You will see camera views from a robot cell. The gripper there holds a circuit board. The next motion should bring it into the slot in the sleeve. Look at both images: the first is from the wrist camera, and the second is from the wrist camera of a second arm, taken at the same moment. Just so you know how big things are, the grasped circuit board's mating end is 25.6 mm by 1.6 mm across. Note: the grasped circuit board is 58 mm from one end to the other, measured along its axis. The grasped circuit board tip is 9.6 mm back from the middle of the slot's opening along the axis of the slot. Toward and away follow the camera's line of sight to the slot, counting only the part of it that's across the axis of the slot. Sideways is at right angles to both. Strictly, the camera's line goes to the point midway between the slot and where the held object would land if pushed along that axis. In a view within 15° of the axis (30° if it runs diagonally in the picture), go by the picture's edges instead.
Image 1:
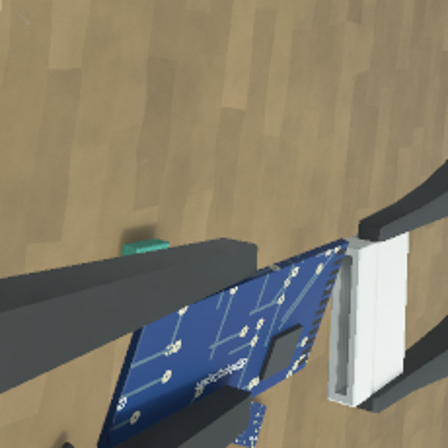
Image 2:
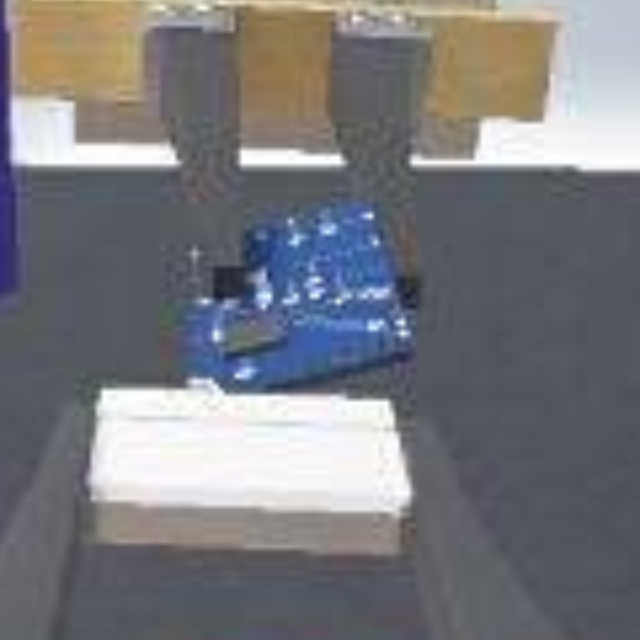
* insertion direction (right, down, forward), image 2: [0.00, 0.39, -0.92]
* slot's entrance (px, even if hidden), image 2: (244,419)
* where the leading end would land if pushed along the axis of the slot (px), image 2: (306,417)
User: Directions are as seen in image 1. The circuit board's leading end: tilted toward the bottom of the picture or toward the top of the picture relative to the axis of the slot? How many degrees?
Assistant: 0 deg
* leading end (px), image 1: (323,302)
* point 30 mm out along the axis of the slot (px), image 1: (260,370)
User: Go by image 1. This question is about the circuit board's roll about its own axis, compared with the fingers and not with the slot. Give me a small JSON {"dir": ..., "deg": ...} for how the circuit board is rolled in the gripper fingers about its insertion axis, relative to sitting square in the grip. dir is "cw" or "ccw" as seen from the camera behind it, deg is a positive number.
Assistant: {"dir": "cw", "deg": 18}
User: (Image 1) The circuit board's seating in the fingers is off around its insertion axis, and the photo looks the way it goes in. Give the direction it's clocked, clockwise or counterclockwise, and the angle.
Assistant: clockwise, 18°
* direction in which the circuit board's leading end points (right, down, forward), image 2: [0.00, 0.39, -0.92]
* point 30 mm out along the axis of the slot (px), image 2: (241,321)
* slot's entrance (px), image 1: (343,324)
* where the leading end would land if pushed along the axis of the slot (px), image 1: (347,291)
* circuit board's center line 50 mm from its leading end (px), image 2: (285,244)
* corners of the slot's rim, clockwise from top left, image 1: (340,253), (352,256), (346,396), (334,392)
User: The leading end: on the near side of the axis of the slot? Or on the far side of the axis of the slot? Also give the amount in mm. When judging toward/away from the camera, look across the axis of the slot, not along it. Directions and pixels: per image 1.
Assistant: near side, 4.1 mm
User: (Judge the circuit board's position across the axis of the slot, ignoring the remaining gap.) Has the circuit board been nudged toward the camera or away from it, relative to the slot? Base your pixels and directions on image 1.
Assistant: Toward it
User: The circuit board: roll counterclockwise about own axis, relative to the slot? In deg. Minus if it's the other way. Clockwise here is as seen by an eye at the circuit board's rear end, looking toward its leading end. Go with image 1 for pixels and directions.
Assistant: -18
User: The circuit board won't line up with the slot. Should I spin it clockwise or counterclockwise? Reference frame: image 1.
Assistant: Spin it 18° counterclockwise.
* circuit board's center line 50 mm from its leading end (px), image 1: (152,387)
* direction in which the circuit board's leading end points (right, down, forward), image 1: [0.54, 0.06, 0.84]
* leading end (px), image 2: (302,382)
